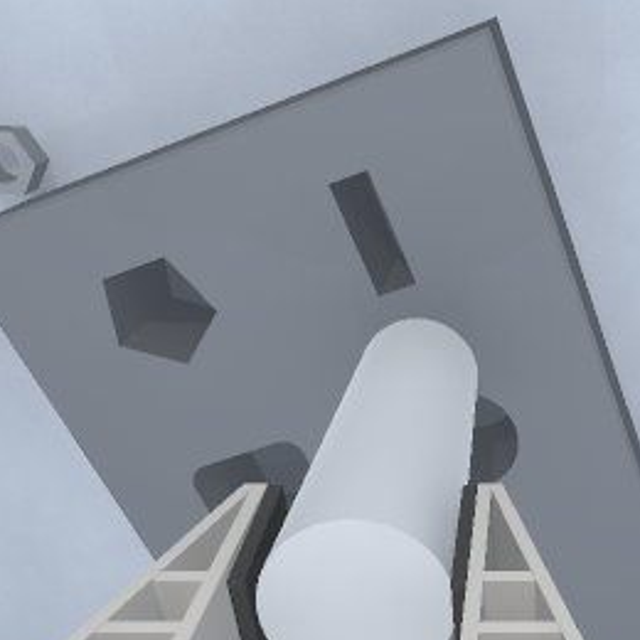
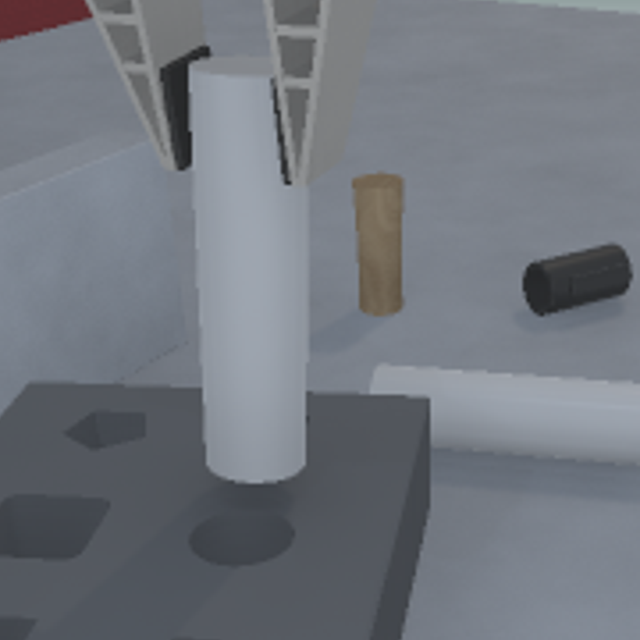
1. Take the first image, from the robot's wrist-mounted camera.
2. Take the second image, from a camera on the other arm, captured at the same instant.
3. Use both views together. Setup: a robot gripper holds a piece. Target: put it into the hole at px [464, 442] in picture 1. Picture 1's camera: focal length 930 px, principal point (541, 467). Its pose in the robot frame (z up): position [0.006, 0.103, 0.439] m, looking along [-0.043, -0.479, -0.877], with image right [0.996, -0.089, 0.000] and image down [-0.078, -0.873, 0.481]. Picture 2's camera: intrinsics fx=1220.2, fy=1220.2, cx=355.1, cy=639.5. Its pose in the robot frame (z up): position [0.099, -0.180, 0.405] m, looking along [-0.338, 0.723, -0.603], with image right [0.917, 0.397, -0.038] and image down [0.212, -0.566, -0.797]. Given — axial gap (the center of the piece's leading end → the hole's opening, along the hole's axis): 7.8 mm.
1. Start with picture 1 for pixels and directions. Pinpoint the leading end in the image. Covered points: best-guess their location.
(419, 375)
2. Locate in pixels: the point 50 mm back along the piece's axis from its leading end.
(389, 486)
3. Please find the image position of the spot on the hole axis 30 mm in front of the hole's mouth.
(452, 517)
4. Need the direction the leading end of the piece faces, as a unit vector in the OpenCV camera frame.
[-0.03, -0.41, 0.91]
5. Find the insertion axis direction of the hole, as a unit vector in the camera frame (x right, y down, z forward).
[0.00, -0.48, 0.88]
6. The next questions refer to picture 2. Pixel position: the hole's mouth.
(242, 536)
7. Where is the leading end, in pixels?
(256, 460)
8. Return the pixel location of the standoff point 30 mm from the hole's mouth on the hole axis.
(228, 411)
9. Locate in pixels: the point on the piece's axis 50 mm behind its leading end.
(251, 237)
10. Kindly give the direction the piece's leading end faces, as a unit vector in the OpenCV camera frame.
[-0.03, 0.83, 0.56]
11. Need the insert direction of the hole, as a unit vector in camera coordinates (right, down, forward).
[0.04, 0.80, 0.60]
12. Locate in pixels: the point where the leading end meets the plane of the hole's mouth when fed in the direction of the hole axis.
(259, 490)
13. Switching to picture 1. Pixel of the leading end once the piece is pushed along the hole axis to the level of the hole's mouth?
(423, 360)
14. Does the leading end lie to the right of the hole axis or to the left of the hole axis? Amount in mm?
Left, 12 mm
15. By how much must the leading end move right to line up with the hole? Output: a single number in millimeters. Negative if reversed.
12
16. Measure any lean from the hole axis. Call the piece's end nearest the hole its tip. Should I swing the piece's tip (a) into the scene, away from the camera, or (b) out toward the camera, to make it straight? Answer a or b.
b
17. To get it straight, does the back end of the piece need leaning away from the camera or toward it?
Away from the camera
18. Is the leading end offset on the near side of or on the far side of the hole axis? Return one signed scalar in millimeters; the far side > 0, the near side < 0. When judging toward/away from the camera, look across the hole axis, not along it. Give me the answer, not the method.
-16
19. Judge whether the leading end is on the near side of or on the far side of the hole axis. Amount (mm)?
Near side, 16 mm
